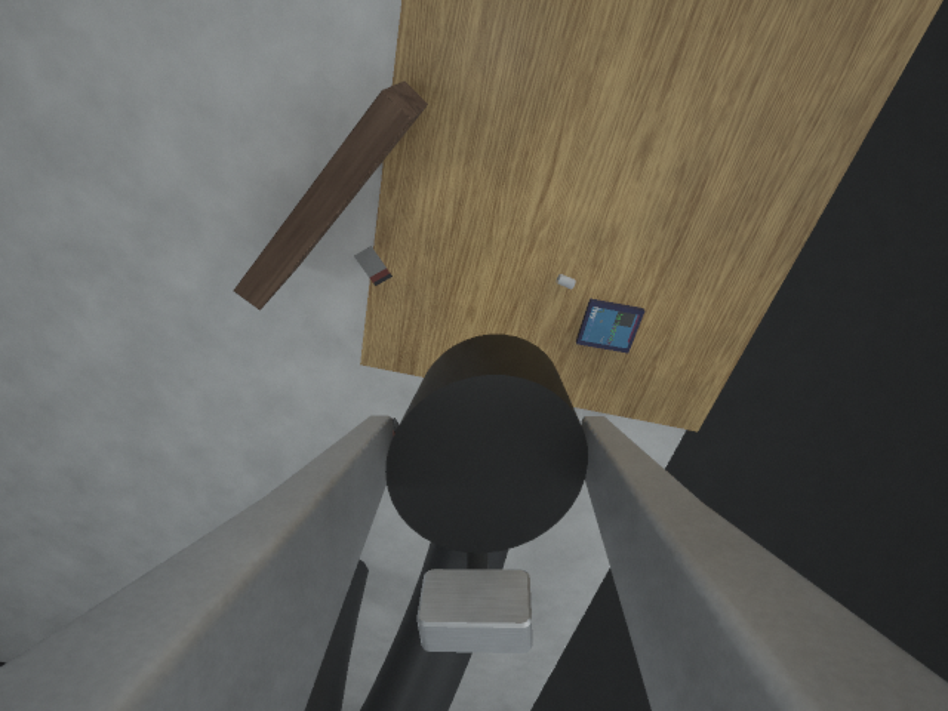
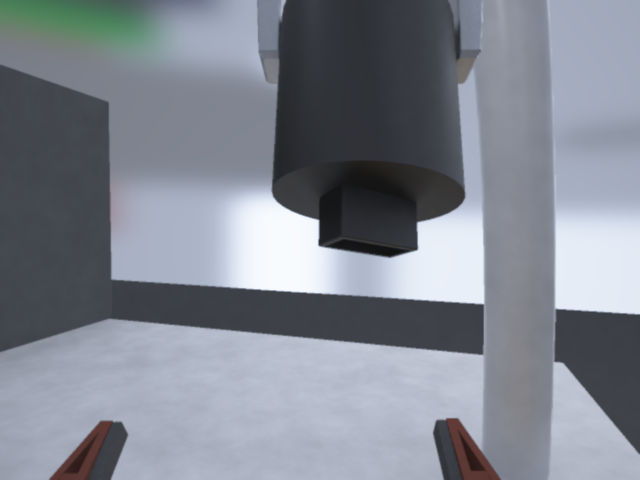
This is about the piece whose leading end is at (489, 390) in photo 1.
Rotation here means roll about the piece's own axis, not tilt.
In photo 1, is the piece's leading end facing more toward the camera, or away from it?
Away
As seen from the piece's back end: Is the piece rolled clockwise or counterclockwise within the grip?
Counterclockwise
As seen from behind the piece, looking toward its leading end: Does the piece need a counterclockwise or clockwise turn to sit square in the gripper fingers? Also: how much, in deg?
Clockwise, 31 degrees
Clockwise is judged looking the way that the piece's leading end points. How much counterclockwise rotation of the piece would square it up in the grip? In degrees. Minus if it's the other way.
-31
